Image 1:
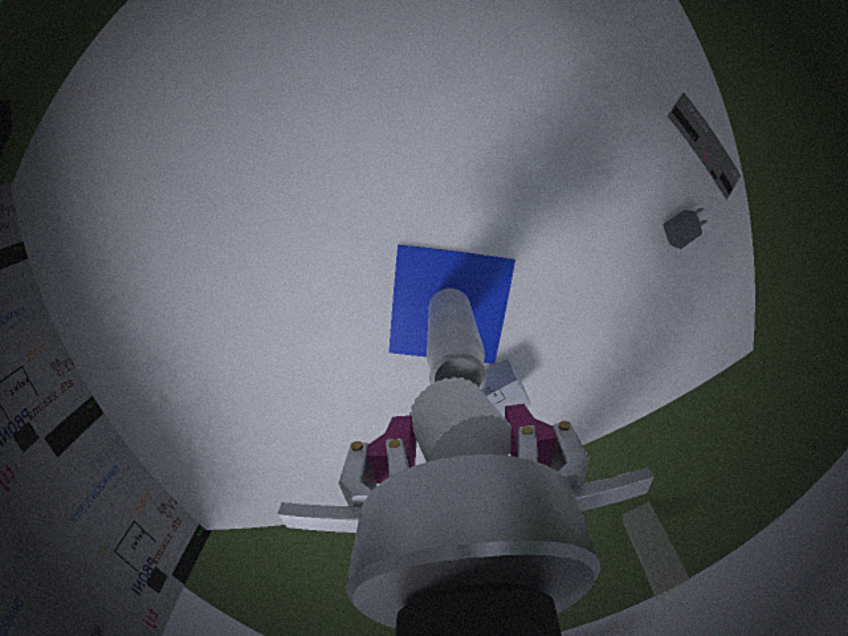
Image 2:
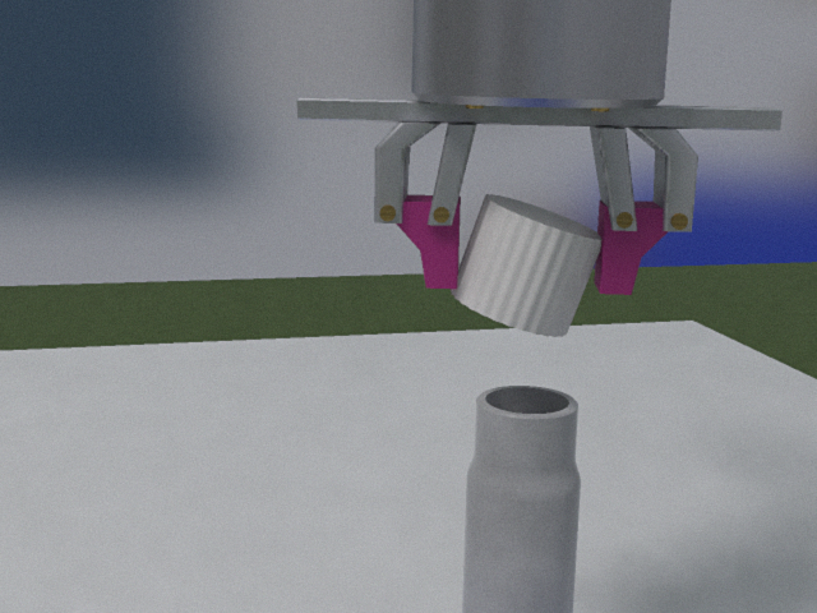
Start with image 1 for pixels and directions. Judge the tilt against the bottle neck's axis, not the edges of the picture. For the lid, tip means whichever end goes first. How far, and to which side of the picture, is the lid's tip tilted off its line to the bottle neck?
18° to the left
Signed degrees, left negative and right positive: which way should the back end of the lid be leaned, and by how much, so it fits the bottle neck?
-18°
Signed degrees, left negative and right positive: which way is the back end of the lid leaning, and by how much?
+18°
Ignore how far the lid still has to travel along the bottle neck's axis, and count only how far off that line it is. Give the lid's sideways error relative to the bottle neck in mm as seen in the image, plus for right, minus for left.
-7 mm
